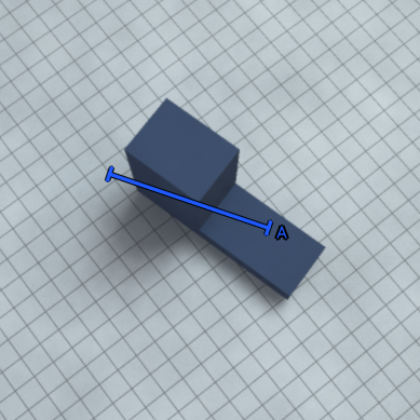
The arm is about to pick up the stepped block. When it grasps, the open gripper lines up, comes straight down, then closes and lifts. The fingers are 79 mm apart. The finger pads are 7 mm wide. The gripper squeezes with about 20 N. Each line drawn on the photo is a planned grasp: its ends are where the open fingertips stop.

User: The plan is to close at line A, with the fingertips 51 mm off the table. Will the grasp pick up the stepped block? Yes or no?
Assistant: No
